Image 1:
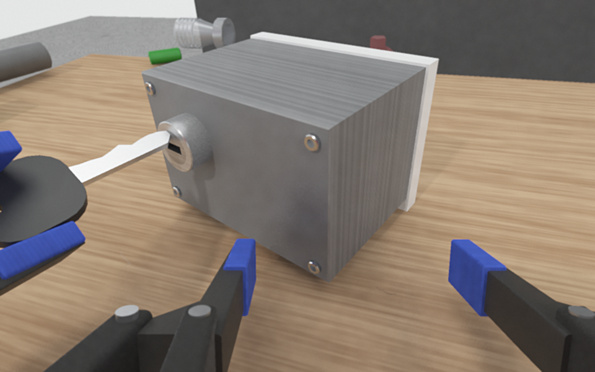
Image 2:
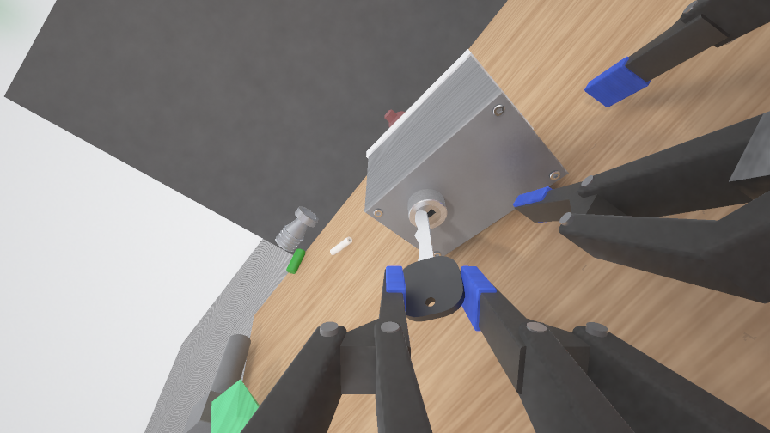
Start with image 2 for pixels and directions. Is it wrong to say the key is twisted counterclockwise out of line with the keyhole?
Yes
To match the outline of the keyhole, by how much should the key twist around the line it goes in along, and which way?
Anticlockwise, 24.0°.
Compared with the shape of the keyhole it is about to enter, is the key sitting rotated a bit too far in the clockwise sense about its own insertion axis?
Yes
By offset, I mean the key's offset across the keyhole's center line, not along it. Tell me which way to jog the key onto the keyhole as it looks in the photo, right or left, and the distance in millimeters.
Right, 4.1 millimeters
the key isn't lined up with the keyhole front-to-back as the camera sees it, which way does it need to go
back, away from the camera
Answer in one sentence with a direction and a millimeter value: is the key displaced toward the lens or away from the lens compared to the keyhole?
It is displaced 3.0 mm toward the lens.
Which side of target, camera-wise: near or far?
Near.
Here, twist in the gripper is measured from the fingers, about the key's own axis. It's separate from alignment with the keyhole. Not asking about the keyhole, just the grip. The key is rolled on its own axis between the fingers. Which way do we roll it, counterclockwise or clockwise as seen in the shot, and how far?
Clockwise, 23.6°
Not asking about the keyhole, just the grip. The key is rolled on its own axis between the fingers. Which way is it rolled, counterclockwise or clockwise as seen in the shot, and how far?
Counterclockwise, 23.6°
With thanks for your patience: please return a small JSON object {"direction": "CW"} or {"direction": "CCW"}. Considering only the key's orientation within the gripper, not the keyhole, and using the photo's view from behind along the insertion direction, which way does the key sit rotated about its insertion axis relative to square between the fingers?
{"direction": "CCW"}
